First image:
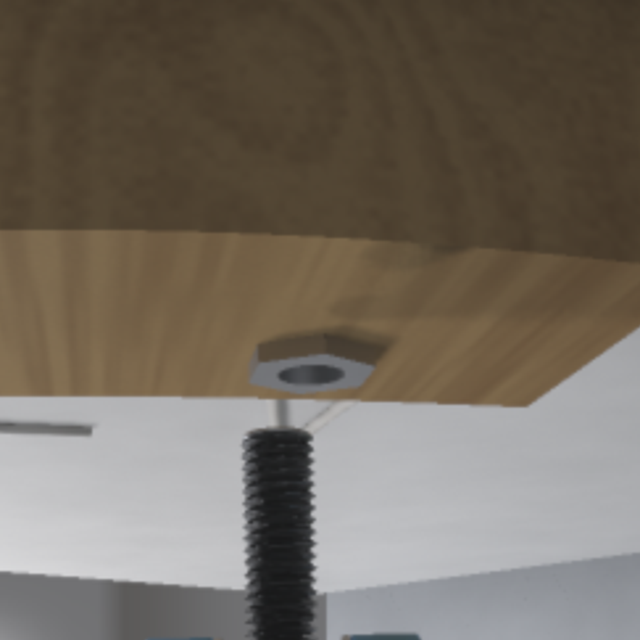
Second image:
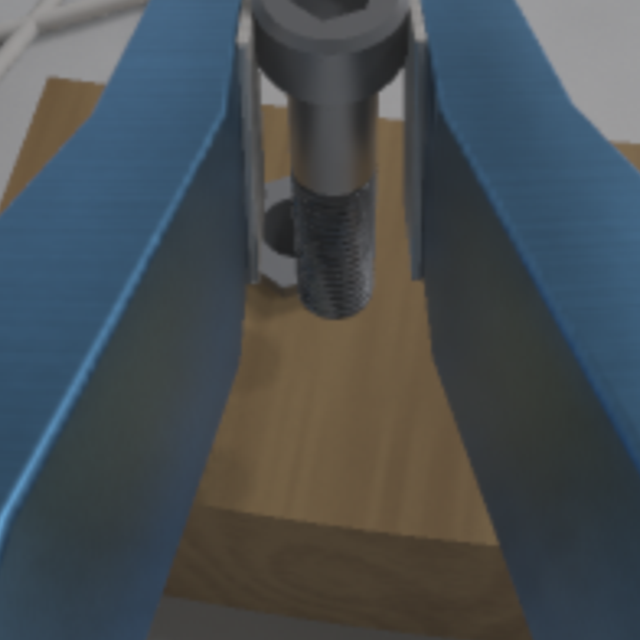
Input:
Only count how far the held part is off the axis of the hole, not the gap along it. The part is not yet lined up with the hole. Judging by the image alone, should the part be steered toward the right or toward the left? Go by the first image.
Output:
Toward the right
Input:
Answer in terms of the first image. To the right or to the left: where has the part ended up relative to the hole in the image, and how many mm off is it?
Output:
To the left, 4.2 mm
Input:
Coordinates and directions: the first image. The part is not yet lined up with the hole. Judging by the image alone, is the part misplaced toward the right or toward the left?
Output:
Toward the left
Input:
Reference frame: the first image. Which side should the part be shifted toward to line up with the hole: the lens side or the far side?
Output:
the far side
